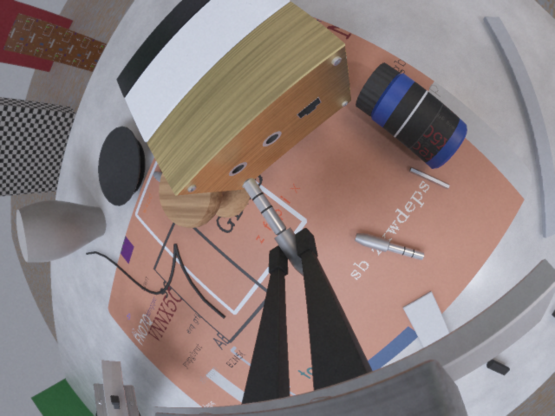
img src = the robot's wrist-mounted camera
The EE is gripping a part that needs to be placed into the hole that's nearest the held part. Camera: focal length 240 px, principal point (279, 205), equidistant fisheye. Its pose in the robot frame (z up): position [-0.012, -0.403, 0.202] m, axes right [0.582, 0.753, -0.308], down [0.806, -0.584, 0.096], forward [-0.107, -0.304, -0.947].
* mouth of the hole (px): (238, 169)
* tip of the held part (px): (247, 180)
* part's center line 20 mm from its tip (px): (270, 215)
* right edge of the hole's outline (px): (243, 164)
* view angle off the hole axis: 71°
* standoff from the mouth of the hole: 7.2 mm
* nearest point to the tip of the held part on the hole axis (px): (246, 180)
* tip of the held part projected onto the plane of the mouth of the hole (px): (239, 169)
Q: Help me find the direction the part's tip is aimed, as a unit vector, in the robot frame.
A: [-1.00, 0.03, -0.01]
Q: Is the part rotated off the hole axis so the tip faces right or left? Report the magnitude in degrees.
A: 2° right
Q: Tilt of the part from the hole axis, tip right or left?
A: right
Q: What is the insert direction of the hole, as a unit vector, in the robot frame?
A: [-1.00, 0.00, 0.00]
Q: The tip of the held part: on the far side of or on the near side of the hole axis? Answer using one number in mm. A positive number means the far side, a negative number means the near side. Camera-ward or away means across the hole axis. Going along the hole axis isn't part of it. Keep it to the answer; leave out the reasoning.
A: +1.5
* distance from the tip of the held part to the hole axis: 1.5 mm
